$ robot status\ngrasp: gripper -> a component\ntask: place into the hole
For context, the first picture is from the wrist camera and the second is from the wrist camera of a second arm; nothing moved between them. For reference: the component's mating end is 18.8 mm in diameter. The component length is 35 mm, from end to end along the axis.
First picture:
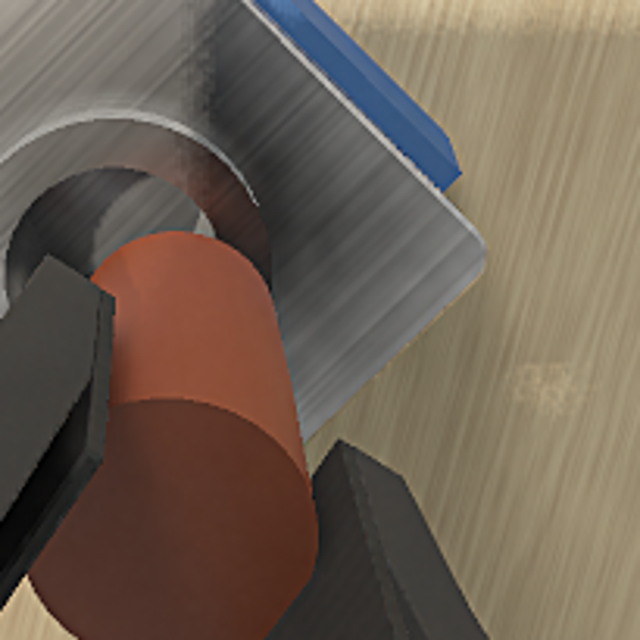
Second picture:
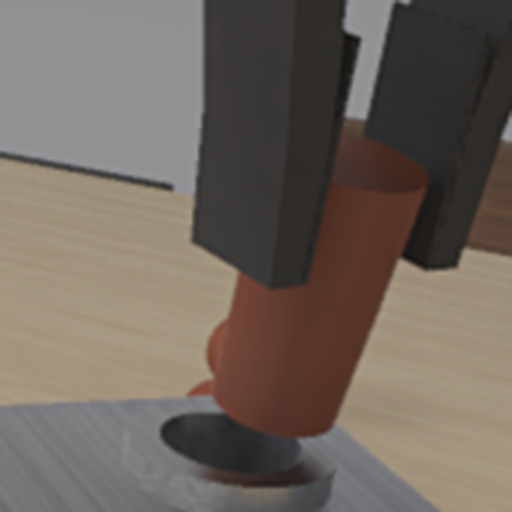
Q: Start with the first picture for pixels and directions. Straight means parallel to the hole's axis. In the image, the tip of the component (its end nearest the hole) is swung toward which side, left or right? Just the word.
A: right
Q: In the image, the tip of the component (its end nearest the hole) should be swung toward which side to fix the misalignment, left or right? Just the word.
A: left
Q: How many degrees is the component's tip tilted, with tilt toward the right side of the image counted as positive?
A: 3°
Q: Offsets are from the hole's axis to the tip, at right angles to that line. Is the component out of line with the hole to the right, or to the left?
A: right
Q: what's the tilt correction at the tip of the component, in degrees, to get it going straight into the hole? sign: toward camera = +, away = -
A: -7°
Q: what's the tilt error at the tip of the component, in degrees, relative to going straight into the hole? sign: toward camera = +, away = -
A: +7°
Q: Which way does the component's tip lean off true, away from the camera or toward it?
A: Toward
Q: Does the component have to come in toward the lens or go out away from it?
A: in
